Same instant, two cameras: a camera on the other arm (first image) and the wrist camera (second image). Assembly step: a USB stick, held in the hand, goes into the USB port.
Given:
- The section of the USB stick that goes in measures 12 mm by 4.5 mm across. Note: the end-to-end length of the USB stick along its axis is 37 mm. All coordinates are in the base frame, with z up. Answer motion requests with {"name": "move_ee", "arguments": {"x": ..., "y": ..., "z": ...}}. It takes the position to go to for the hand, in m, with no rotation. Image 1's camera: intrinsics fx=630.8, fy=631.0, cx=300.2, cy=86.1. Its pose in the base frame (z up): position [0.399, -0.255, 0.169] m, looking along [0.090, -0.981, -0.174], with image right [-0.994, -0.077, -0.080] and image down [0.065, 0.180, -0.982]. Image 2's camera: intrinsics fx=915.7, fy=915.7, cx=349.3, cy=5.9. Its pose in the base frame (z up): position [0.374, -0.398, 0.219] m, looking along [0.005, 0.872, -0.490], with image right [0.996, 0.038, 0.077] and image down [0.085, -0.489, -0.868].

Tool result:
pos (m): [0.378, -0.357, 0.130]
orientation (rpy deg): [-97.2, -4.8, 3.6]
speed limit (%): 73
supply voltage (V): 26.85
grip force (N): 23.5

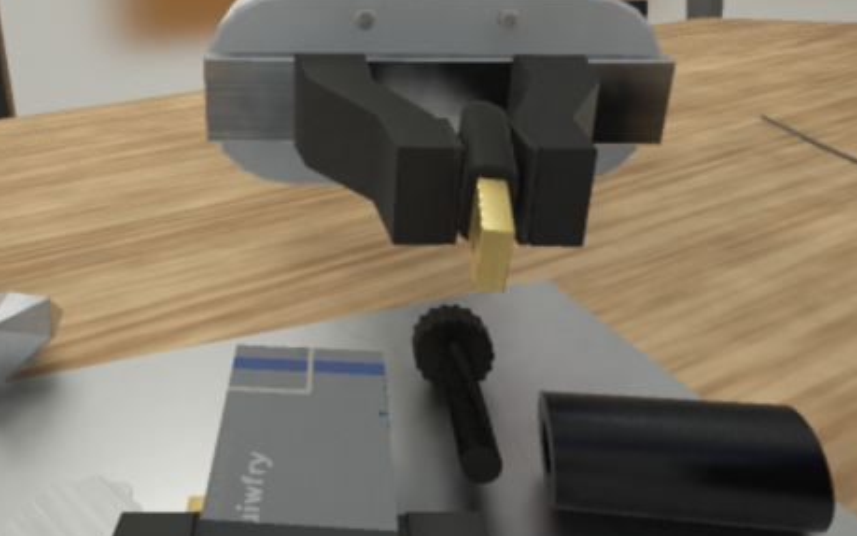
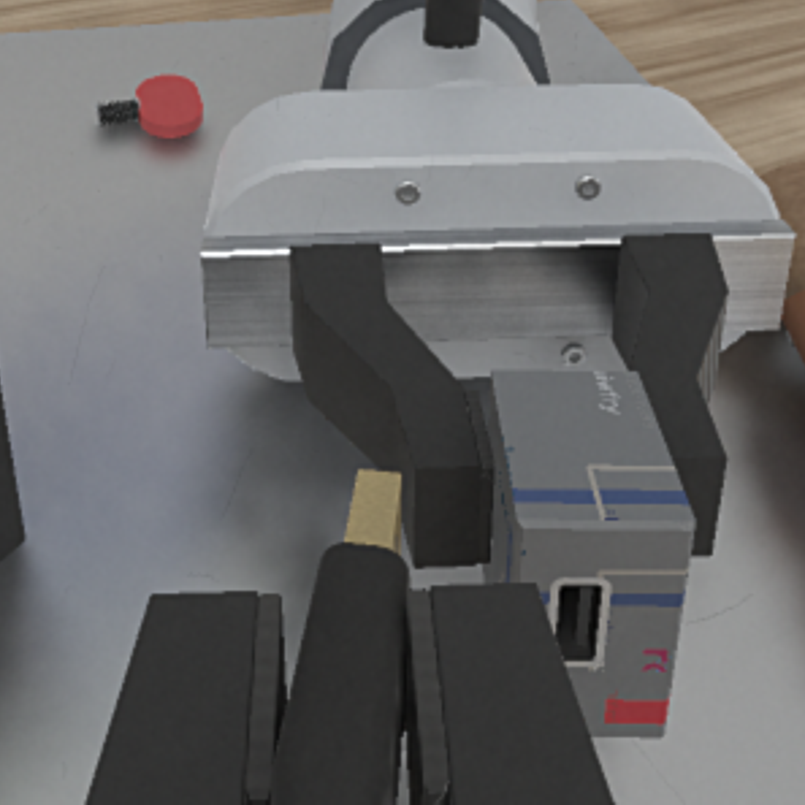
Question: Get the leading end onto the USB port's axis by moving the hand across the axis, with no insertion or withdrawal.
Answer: {"name": "move_ee", "arguments": {"x": 0.404, "y": -0.361, "z": 0.108}}

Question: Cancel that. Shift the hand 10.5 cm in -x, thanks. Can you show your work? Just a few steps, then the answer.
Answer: Now at [0.378, -0.357, 0.130]
Move by [-0.105, 0.000, 0.000]
x: 0.378 - 0.105 = 0.273
y: -0.357 + 0.000 = -0.357
z: 0.130 + 0.000 = 0.130
Answer: {"name": "move_ee", "arguments": {"x": 0.273, "y": -0.357, "z": 0.130}}
